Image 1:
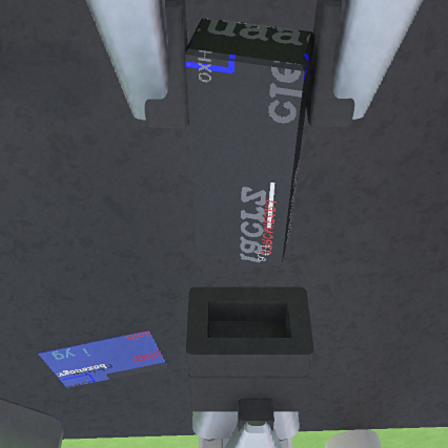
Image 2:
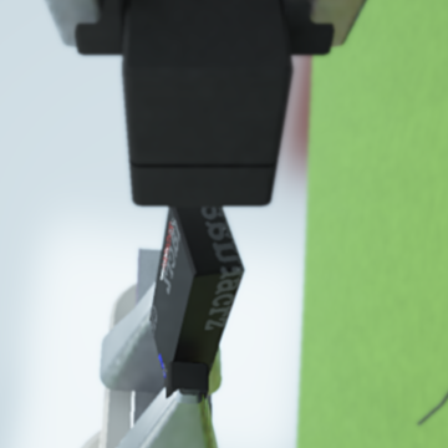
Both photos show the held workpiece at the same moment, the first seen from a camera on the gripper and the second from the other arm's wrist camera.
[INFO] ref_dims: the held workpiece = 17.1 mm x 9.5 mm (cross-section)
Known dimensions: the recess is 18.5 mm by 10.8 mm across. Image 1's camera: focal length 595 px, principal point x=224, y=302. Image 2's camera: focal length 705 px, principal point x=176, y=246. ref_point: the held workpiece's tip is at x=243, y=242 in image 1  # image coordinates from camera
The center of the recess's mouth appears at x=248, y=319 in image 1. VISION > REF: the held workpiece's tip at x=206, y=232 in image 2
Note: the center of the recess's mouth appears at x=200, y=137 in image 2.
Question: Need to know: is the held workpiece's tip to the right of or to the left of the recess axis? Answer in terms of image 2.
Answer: Right

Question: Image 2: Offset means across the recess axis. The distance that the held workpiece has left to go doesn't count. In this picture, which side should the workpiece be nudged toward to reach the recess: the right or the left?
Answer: It should be nudged toward the left.

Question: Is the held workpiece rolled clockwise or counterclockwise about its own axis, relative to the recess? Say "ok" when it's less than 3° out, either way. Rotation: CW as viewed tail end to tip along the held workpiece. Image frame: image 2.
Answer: Clockwise

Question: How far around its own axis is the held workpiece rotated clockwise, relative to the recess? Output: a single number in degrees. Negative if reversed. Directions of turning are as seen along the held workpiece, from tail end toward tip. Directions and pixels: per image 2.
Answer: 14

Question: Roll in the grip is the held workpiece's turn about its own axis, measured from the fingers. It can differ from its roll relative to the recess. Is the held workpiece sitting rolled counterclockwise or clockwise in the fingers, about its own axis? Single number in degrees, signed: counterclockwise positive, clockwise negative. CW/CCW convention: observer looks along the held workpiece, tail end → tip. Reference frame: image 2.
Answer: -14

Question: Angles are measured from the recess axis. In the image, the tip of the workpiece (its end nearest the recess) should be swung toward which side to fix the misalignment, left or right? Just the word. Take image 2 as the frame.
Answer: left

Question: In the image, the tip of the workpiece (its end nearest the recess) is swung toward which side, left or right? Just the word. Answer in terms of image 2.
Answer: right

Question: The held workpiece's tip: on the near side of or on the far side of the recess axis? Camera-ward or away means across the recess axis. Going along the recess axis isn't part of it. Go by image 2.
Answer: Near side

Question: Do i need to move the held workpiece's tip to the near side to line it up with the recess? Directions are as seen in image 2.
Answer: No
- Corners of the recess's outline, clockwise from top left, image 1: x=208, y=301, x=288, y=301, x=291, y=337, x=207, y=337
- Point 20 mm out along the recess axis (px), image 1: x=252, y=254
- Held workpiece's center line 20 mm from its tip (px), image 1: x=246, y=167
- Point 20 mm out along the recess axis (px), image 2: x=197, y=219
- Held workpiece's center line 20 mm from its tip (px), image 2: x=191, y=293
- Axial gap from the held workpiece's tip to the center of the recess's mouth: 21.7 mm
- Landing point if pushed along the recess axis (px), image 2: x=211, y=145
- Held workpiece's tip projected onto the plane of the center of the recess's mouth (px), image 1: x=241, y=313
